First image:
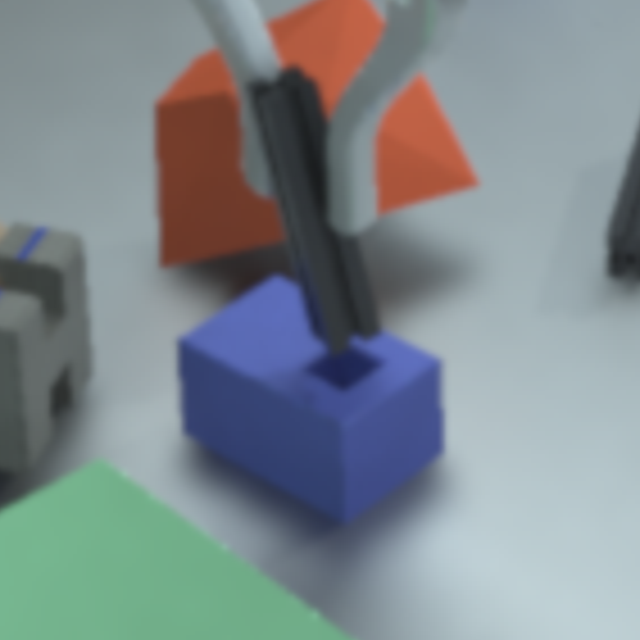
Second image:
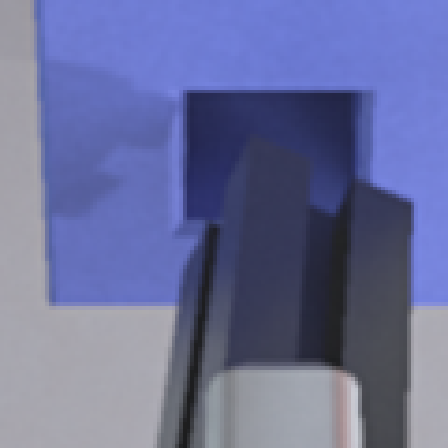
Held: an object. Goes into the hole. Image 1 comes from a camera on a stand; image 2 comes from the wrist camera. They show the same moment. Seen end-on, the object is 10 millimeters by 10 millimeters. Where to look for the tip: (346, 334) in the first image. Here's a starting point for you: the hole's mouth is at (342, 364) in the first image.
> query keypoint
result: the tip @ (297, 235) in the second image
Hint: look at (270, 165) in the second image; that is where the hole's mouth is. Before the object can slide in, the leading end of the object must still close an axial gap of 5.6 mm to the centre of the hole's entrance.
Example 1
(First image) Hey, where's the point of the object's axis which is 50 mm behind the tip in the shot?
(282, 89)
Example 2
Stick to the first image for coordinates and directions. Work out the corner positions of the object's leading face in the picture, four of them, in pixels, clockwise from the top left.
(310, 334), (360, 313), (382, 334), (332, 356)
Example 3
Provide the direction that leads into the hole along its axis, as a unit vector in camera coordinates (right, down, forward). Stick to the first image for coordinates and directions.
[0.03, 0.88, 0.47]
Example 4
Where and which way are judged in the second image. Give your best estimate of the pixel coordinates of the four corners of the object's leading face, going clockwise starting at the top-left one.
(252, 134), (414, 201), (341, 334), (182, 269)
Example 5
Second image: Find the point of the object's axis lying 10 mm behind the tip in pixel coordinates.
(287, 348)
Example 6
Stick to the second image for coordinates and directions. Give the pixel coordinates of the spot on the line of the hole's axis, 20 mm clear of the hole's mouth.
(272, 446)
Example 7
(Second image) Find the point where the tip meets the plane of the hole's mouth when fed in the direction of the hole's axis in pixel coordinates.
(296, 163)
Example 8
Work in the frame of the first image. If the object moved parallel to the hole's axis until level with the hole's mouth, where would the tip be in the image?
(347, 360)
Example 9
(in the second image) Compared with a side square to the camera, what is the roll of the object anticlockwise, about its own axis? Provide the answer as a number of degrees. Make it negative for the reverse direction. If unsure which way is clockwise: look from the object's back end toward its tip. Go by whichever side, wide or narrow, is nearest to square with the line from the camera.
-20
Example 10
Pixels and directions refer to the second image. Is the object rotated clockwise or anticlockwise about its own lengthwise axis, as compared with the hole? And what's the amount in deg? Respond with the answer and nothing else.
clockwise, 23°
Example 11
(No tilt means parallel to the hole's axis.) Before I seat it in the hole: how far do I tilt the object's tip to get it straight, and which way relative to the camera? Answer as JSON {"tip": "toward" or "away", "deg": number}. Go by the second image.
{"tip": "toward", "deg": 11}
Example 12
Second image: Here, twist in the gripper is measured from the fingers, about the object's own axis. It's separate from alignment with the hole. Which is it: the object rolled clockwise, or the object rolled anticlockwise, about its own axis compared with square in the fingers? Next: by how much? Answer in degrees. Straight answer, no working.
clockwise, 23°
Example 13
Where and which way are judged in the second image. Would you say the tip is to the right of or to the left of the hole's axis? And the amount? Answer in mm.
right, 1.5 mm
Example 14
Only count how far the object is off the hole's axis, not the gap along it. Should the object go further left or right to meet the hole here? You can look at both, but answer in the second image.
left
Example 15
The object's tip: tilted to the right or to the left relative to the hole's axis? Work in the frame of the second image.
right
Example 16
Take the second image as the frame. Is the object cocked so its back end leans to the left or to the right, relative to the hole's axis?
left
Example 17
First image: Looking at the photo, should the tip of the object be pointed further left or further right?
It should be pointed further left.
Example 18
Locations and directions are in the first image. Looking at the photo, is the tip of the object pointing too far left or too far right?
It's pointing too far right.
